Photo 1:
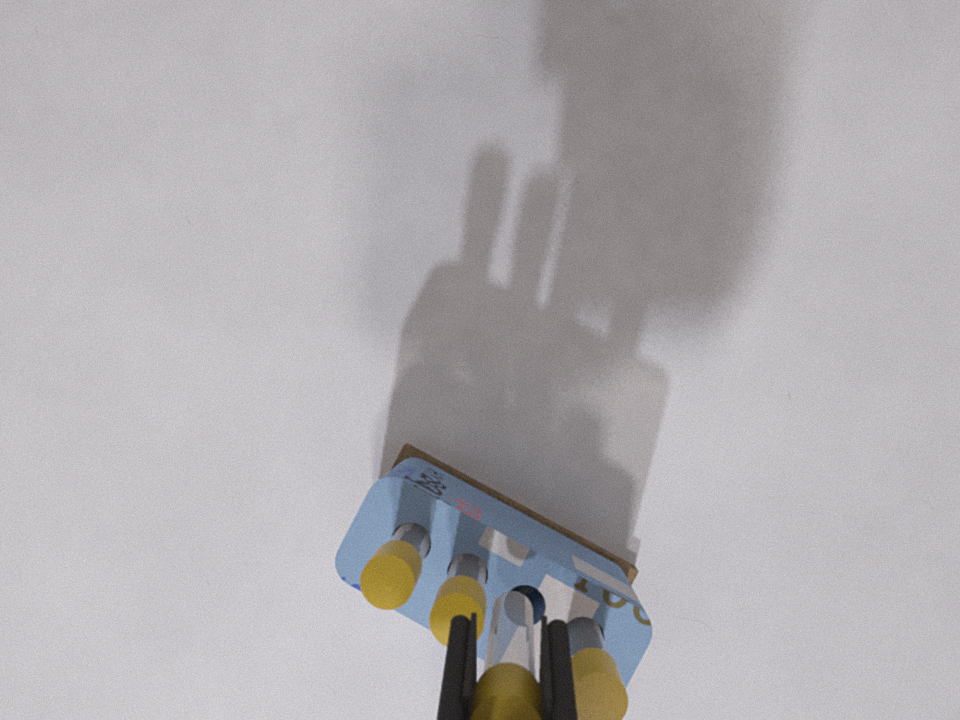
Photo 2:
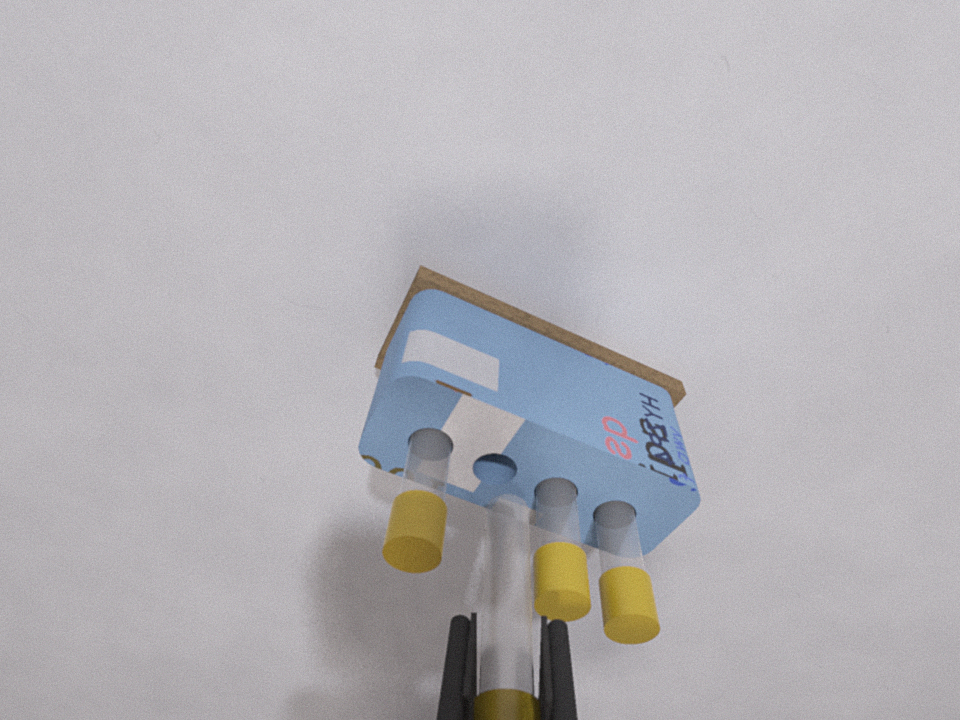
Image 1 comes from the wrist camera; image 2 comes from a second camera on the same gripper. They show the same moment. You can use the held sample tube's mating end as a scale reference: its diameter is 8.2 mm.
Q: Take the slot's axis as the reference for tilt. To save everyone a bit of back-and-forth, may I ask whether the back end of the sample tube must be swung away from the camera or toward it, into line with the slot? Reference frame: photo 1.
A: Away

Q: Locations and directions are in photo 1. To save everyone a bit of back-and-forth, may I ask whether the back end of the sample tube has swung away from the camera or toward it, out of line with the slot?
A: Toward

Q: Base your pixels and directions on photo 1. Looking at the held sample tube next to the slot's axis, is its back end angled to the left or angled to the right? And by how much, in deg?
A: left, 1.0 deg

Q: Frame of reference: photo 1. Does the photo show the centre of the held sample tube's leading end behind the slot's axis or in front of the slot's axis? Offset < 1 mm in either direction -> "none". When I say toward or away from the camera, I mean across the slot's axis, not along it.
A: in front

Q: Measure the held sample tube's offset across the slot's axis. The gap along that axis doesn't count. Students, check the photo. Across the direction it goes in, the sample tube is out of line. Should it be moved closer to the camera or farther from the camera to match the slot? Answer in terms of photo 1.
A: Farther
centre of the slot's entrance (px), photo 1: (524, 605)
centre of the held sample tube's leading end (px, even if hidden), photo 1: (512, 609)
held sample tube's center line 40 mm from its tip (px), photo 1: (507, 709)
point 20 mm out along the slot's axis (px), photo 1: (526, 646)
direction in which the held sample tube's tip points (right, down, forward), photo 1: [0.08, 0.05, 1.00]
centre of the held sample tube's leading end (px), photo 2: (507, 506)
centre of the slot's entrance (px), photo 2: (494, 469)
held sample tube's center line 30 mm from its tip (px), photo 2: (506, 661)
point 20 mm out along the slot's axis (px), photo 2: (490, 552)
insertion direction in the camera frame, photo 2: [0.06, -0.59, 0.80]
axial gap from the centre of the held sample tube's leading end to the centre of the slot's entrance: 8 mm
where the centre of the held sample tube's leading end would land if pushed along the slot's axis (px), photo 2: (507, 476)
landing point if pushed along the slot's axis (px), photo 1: (512, 596)

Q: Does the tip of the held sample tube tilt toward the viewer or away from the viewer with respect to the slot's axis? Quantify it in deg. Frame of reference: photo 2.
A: toward, 1.6 deg
